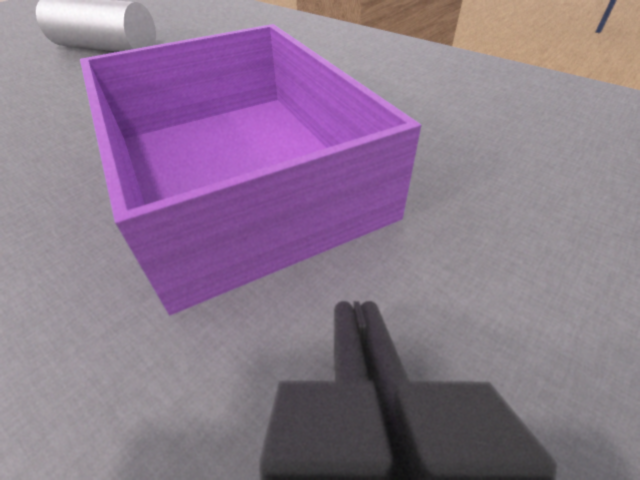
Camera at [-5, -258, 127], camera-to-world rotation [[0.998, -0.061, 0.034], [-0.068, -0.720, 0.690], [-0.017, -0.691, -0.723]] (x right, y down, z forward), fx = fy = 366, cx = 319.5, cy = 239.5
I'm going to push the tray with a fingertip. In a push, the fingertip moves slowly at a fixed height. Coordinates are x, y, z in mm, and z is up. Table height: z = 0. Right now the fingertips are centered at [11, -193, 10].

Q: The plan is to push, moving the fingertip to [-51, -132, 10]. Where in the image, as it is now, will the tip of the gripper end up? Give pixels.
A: [206, 223]

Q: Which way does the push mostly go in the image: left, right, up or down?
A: left

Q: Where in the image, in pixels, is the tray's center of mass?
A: [236, 147]

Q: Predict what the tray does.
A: It slides, and turns clockwise by about 15° (seen from above).

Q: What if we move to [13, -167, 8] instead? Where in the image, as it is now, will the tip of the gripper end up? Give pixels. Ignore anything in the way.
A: [352, 278]

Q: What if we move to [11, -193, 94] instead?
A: [379, 109]
